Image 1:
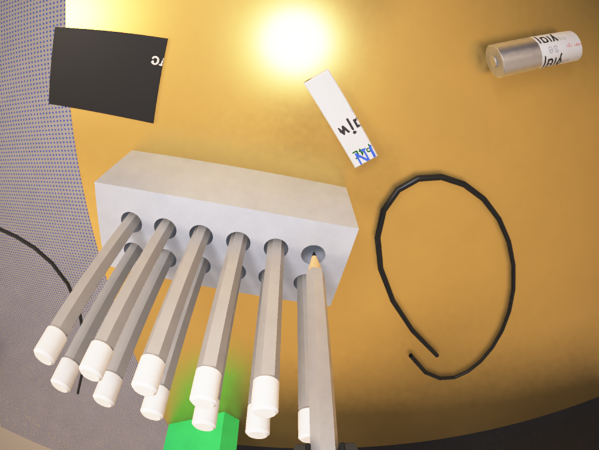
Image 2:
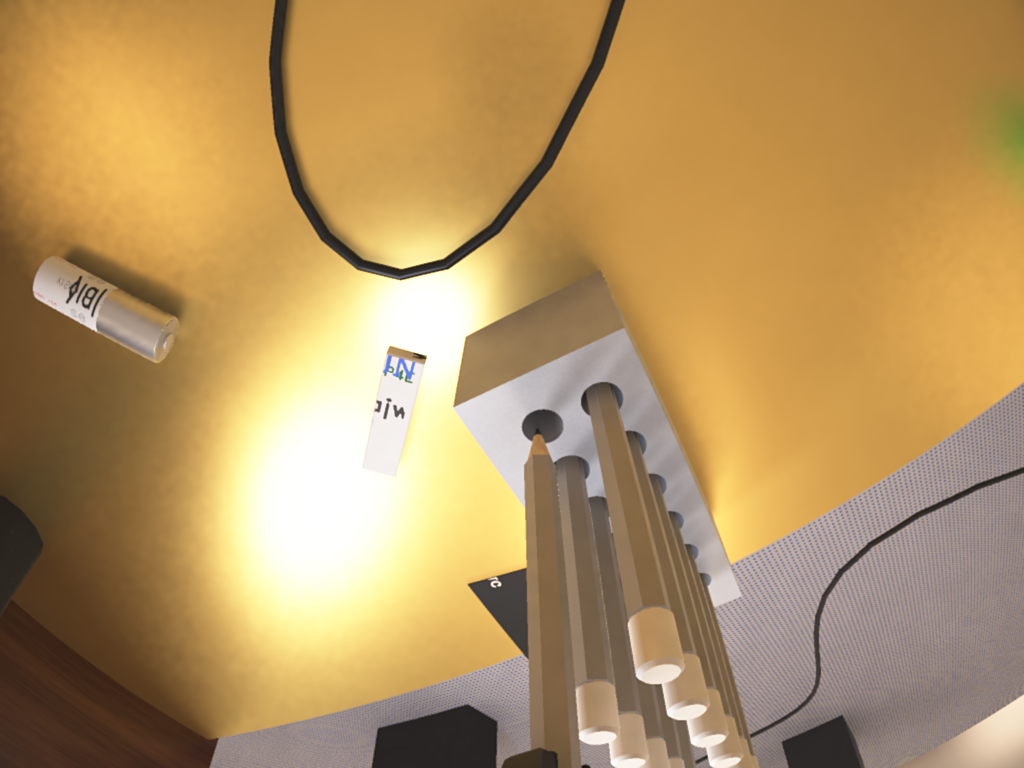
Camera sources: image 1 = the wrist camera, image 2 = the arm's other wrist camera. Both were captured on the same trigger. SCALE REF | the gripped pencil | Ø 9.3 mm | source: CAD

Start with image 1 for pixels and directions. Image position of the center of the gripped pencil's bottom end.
[314, 252]

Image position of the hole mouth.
[313, 255]

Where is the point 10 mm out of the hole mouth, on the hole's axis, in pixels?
[314, 266]

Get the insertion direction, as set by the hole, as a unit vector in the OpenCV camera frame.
[-0.01, -0.52, 0.85]

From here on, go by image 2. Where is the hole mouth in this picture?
[542, 426]

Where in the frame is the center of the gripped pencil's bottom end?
[537, 429]

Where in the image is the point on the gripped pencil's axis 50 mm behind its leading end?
[544, 546]

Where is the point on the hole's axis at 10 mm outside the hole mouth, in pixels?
[544, 445]

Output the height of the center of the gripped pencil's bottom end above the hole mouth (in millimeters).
0.2 mm

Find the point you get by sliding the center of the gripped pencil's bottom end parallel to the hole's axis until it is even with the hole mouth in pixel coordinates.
[537, 429]

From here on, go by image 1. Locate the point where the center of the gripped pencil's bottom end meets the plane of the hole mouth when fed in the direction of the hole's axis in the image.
[313, 252]

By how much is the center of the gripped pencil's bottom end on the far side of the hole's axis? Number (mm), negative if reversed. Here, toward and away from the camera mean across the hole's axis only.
-1.8

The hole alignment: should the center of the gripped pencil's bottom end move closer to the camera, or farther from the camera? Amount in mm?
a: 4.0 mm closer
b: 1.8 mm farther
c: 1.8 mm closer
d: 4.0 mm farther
b

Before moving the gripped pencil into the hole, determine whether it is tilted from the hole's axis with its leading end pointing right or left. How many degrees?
Right, 1°
